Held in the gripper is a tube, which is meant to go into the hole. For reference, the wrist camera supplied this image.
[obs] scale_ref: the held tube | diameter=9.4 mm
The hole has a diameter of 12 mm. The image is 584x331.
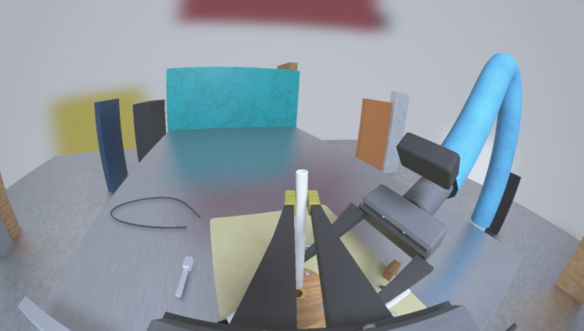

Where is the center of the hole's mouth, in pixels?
(297, 293)
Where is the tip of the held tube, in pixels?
(298, 285)
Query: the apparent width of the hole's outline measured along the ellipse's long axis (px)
10 px
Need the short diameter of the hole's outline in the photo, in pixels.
8 px
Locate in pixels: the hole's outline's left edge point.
(292, 292)
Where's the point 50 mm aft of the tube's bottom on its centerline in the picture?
(299, 254)
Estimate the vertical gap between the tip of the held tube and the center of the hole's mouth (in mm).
15 mm
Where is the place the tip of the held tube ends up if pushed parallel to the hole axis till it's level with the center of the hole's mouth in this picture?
(297, 292)
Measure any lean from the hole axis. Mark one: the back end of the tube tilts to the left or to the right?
left
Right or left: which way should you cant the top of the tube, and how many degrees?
Right, 4 degrees
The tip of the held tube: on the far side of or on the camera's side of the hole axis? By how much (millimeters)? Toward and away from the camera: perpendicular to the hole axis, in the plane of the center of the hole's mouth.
Far side, 1 mm
